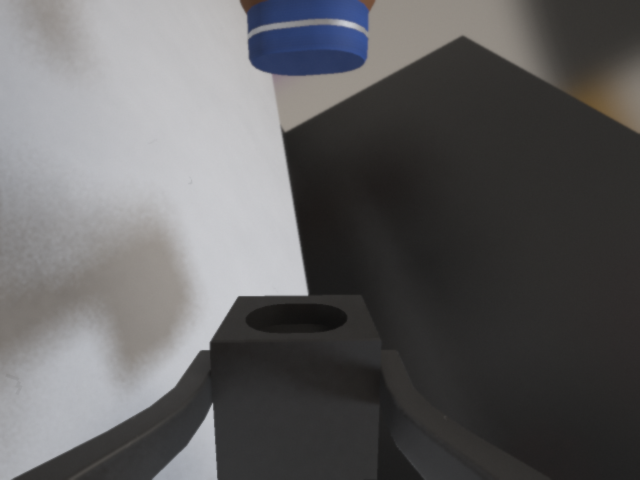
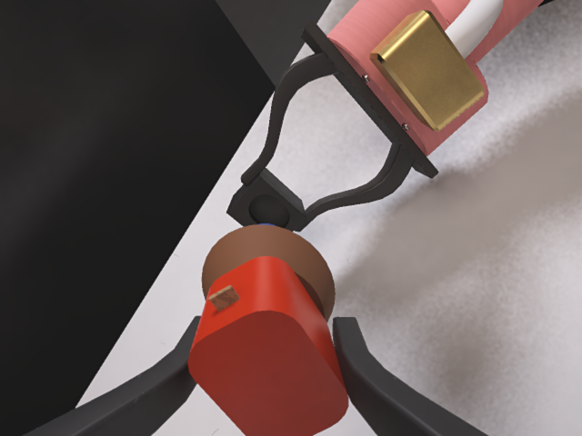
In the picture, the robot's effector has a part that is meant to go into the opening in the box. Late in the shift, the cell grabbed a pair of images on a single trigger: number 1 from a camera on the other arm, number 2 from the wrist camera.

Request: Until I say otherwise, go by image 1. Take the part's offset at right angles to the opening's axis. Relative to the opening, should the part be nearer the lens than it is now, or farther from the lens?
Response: Farther
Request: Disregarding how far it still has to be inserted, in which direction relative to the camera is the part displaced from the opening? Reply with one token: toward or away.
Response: toward
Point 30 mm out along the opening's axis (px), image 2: [268, 232]
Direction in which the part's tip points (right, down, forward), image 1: [0.00, 0.98, 0.21]
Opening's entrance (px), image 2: [269, 213]
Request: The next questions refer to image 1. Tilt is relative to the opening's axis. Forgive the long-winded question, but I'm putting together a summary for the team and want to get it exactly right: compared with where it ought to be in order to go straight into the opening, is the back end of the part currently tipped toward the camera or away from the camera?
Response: Toward
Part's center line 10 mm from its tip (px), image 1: [307, 14]
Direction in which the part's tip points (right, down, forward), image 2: [-0.08, -0.33, 0.94]
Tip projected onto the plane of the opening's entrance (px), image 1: [309, 323]
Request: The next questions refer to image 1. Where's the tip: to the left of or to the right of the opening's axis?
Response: Right
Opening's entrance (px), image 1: [296, 316]
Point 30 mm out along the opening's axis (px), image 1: [295, 203]
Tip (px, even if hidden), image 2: [269, 250]
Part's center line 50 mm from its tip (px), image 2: [271, 326]
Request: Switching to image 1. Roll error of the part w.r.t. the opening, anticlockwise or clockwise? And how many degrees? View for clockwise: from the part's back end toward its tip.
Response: Clockwise, 17°
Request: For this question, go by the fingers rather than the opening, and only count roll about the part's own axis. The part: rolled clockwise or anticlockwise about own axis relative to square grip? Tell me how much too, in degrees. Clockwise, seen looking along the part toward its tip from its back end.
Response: Anticlockwise, 30°
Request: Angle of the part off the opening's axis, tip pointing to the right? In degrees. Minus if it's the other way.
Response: 0
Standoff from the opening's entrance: 61.3 mm
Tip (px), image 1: [307, 64]
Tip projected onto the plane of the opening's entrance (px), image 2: [270, 205]
